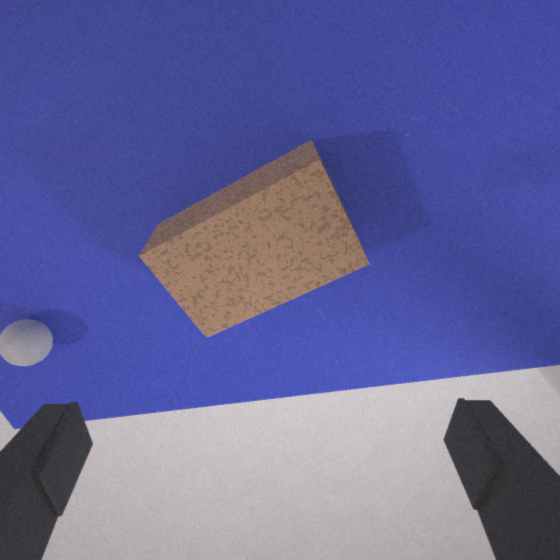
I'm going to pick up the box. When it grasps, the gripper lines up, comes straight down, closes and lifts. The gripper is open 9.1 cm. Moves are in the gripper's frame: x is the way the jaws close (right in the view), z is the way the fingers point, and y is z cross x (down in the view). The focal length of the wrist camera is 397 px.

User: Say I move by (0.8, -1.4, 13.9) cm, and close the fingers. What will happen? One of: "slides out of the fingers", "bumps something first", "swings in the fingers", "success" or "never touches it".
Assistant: slides out of the fingers
